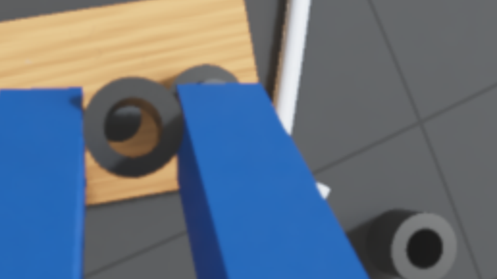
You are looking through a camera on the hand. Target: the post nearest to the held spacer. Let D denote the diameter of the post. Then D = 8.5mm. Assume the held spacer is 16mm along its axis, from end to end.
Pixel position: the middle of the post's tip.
(117, 118)
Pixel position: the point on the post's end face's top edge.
(117, 94)
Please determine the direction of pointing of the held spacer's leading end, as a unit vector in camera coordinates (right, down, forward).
[-0.01, 0.10, 0.99]
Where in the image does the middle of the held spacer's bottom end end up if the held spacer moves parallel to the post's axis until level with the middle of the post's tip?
(123, 134)
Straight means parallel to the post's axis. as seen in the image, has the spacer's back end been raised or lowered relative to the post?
it's been raised.
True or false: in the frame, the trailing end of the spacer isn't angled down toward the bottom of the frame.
True
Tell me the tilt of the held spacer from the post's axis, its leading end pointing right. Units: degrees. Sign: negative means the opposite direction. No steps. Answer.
5
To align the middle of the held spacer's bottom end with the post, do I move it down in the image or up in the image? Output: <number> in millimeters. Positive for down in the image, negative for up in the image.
-3
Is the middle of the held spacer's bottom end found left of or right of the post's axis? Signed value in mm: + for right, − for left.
1
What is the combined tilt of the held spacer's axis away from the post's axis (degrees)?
6°
